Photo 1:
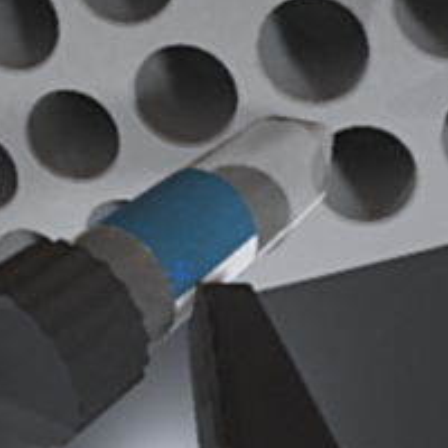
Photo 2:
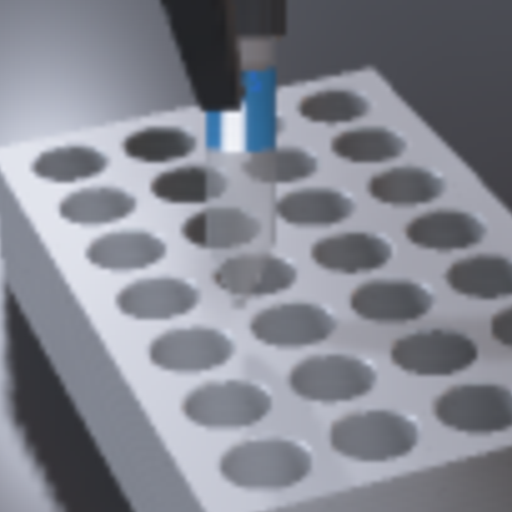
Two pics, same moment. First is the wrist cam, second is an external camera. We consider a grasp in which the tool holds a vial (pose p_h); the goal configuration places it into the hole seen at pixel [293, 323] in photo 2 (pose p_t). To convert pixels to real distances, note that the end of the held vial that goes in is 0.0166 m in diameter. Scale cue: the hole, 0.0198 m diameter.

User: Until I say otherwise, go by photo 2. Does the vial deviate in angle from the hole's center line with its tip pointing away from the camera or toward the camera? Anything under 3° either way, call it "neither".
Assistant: Toward

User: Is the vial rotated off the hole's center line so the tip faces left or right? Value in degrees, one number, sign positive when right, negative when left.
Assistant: -4

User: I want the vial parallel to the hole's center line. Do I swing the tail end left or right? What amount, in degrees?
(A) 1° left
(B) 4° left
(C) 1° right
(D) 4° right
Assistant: B

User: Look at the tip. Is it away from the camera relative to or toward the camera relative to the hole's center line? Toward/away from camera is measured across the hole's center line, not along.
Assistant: Toward

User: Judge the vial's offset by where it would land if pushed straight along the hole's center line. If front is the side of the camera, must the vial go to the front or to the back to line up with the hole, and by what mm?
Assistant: To the back, 1.6 mm.
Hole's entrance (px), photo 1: (312, 51)
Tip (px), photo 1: (322, 134)
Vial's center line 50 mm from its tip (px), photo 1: (148, 266)
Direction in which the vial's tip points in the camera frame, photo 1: [0.67, -0.39, 0.63]
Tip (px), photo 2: (239, 304)
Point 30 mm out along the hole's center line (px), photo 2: (286, 211)
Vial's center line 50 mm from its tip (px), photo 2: (241, 91)
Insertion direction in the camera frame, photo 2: [0.05, 0.88, 0.46]
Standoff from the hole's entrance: 7.1 mm
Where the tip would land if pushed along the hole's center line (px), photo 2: (241, 330)
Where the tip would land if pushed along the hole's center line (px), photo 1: (326, 117)
